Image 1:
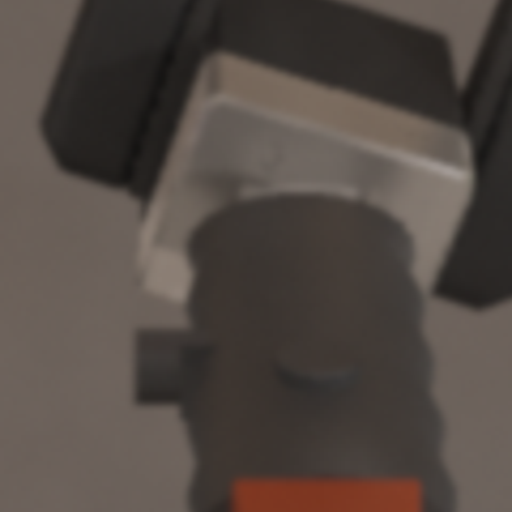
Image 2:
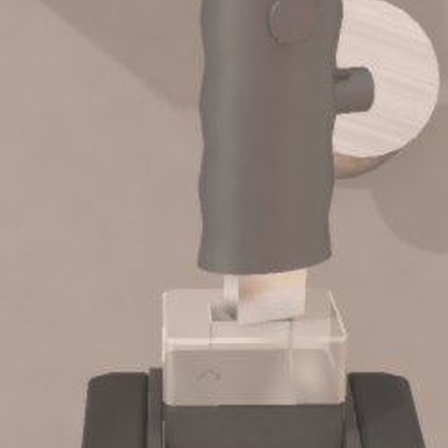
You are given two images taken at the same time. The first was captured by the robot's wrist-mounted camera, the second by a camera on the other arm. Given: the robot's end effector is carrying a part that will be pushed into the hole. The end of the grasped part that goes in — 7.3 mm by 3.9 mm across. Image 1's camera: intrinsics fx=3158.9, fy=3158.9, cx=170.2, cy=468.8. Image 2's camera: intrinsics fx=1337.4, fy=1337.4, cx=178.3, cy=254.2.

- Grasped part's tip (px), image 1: [297, 213]
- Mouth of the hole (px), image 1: [305, 236]
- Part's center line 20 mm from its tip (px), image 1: [308, 348]
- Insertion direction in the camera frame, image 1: [0.01, -0.50, 0.86]
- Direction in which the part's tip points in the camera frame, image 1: [0.00, -0.46, 0.89]
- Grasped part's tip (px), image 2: [263, 313]
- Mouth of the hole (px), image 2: [251, 312]
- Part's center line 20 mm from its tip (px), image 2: [269, 123]
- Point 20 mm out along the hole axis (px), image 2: [253, 121]
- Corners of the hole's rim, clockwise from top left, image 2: [209, 304], [289, 303], [293, 320], [211, 321]
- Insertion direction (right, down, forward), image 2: [0.00, 0.95, 0.32]
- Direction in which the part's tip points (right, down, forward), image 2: [0.00, 0.93, 0.36]
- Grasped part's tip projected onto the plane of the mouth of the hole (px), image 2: [263, 317]
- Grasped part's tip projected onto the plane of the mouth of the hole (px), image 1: [297, 210]
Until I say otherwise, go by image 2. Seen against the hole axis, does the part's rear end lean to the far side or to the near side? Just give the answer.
Near side
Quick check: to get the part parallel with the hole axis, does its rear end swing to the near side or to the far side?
Far side
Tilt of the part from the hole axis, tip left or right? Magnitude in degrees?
0.6° left
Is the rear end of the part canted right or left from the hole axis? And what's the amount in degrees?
0.6° right
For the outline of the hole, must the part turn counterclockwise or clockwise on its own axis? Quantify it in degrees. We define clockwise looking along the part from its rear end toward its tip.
18.6° clockwise
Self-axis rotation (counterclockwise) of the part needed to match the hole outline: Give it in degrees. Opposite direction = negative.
-18.6
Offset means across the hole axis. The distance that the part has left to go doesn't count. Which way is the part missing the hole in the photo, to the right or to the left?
It's missing it to the right.
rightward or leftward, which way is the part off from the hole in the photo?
rightward
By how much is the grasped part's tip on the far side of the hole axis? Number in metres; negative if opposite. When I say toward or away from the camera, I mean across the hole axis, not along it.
-0.0015
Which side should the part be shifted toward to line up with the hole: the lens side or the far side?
the far side
